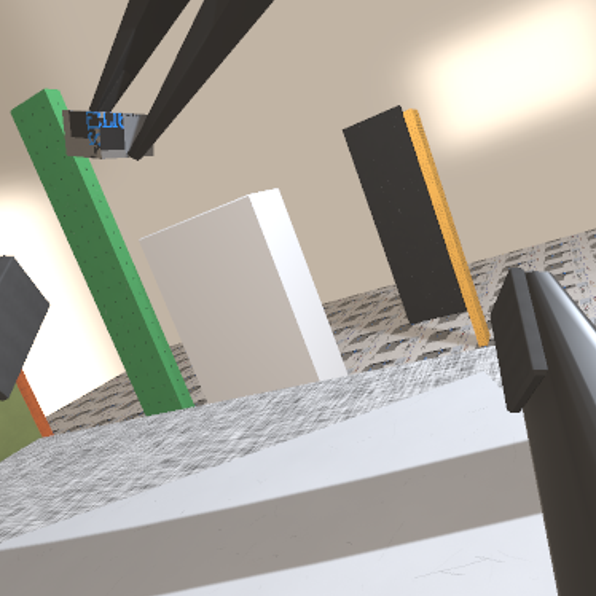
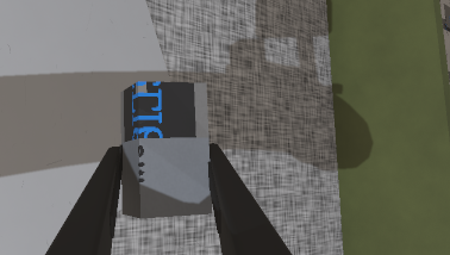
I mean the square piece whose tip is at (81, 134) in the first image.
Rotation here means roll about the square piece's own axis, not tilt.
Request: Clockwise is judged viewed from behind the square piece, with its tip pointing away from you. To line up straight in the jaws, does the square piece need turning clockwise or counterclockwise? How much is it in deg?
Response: Counterclockwise, 18 degrees
